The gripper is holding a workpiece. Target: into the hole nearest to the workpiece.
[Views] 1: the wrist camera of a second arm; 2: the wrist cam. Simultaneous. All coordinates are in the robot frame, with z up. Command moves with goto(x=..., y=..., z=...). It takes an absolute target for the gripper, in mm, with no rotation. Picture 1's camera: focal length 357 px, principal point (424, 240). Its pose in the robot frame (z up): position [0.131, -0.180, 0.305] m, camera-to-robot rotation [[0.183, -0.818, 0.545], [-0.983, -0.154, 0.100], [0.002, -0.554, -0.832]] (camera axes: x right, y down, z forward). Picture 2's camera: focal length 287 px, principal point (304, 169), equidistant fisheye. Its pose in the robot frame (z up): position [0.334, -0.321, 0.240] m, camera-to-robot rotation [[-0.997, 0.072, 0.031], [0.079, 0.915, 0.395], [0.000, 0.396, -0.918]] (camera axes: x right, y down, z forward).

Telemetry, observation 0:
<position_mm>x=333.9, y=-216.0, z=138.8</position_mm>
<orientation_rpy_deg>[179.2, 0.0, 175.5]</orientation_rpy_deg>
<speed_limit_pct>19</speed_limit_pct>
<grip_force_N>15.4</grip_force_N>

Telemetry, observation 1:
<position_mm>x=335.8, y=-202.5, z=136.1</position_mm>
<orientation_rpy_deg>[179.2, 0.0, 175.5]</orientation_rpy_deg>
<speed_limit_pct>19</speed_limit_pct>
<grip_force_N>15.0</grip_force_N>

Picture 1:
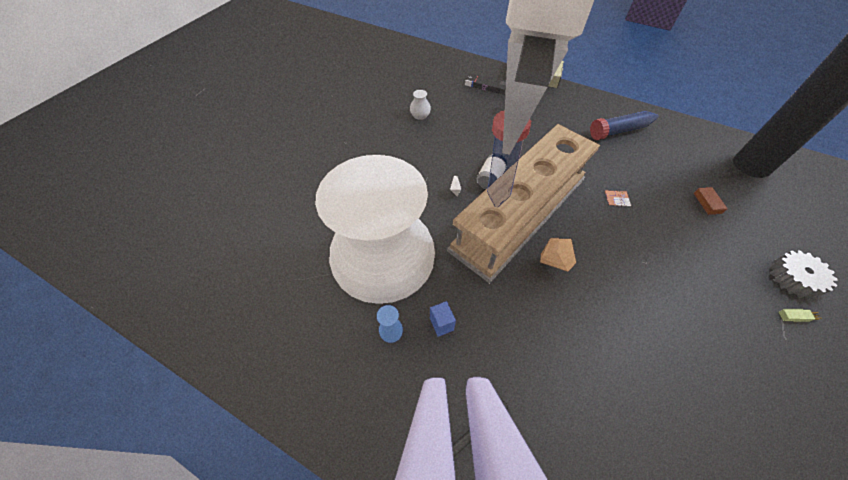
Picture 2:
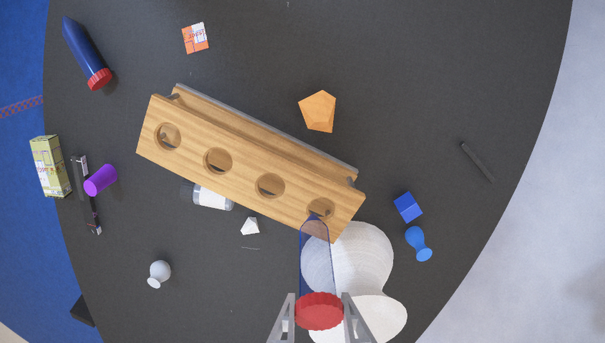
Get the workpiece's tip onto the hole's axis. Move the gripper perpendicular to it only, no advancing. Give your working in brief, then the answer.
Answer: Now at x=335.8, y=-202.5, z=136.1
Move by x=-7.1, y=1.7, z=0.0
x: 335.8 - 7.1 = 328.7
y: -202.5 + 1.7 = -200.8
z: 136.1 + 0.0 = 136.1
Answer: goto(x=328.7, y=-200.8, z=136.1)
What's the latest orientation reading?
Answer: [179.2, 0.0, 175.5]
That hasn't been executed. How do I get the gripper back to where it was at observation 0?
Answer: goto(x=333.9, y=-216.0, z=138.8)
